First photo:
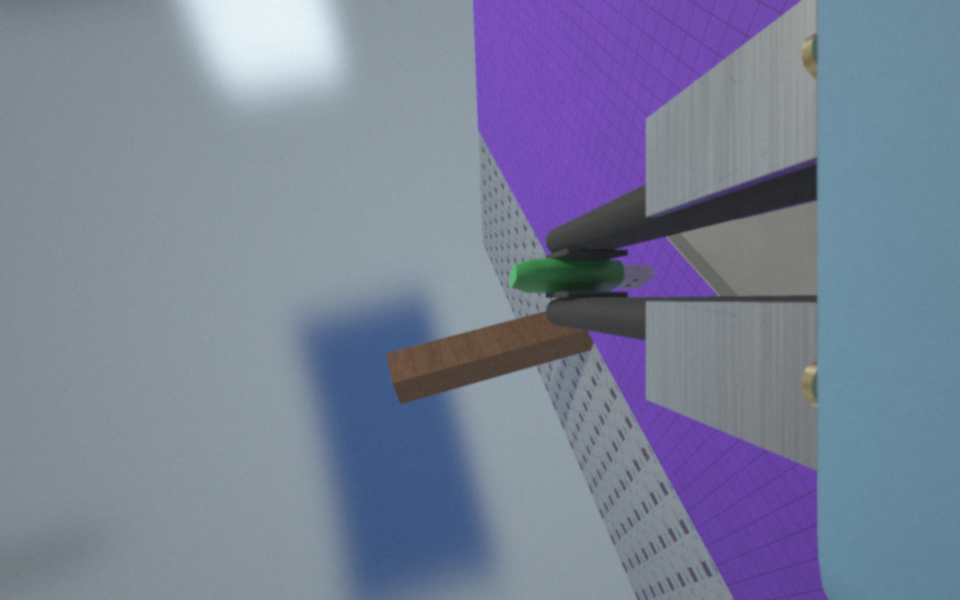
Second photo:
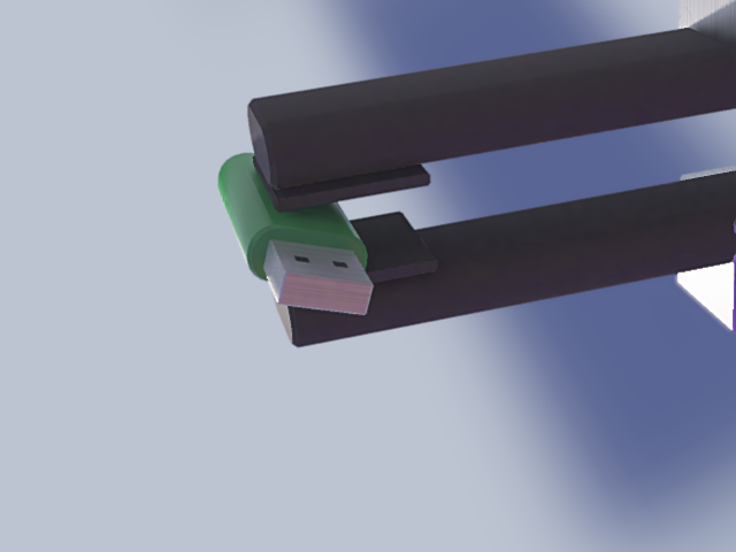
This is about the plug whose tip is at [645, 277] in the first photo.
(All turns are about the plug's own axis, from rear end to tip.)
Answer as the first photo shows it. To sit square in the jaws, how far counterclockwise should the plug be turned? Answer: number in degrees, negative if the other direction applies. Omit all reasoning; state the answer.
-19

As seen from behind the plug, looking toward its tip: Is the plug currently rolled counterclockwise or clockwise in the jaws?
Counterclockwise

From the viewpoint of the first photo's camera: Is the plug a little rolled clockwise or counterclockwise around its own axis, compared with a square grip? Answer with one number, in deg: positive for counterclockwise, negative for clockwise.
19

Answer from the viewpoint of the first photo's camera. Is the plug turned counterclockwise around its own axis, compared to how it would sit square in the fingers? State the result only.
Yes
